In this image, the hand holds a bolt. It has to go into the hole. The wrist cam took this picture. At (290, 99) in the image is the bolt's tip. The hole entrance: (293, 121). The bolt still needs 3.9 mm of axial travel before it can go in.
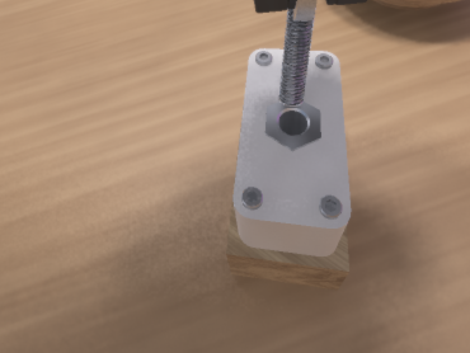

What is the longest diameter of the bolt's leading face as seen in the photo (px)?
24 px

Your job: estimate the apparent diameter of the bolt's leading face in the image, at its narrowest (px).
14 px

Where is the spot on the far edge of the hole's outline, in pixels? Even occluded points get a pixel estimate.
(294, 109)

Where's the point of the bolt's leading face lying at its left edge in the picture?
(278, 98)

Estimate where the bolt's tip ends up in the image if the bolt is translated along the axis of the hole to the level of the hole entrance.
(290, 106)

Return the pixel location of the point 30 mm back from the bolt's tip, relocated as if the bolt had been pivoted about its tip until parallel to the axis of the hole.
(296, 36)

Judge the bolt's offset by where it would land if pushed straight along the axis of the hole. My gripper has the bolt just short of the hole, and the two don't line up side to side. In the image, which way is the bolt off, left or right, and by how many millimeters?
Left, 1 mm

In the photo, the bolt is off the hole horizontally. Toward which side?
The left side

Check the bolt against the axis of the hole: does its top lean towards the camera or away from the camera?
away

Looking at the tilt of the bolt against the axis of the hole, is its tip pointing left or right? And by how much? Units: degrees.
left, 1.4 degrees

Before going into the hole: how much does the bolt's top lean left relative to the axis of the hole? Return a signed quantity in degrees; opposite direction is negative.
-1.4

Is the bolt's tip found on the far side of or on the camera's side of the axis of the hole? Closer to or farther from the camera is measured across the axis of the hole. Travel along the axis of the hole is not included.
far side

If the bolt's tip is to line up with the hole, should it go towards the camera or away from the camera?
towards
